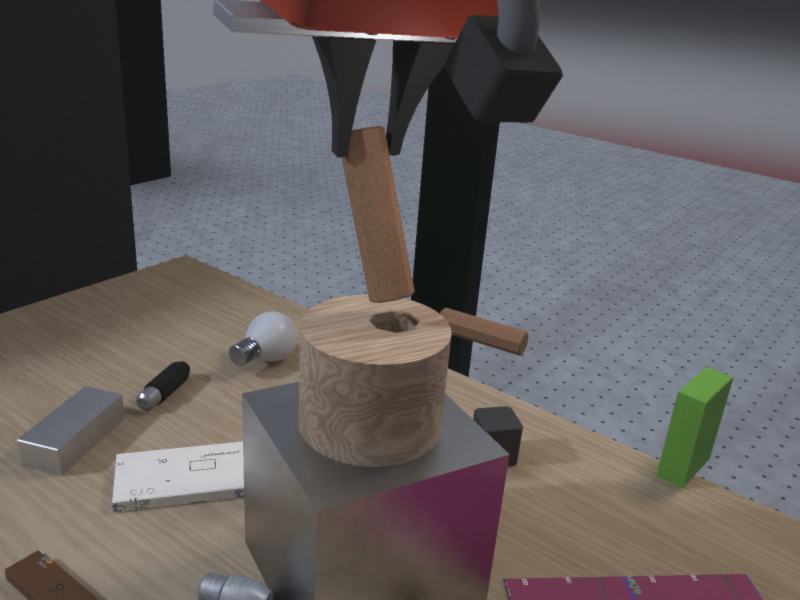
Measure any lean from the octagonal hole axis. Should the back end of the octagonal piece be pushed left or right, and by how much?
Right, 14.7°

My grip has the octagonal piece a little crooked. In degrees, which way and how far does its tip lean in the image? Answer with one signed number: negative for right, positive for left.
-14.7°

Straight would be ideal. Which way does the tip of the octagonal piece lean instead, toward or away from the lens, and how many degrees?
Toward the lens, 15.8°

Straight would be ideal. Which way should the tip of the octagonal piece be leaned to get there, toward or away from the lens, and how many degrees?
Away from the lens, 15.8°

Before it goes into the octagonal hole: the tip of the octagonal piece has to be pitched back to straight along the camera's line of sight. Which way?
Away from the lens

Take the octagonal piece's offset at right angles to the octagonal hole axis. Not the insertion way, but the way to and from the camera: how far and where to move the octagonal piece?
3 mm closer to the camera

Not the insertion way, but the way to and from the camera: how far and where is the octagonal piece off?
3 mm too far from the camera

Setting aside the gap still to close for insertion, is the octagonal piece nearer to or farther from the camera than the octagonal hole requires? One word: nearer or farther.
farther

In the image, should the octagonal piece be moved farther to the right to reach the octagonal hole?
Yes

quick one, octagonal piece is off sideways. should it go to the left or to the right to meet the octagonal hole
to the right
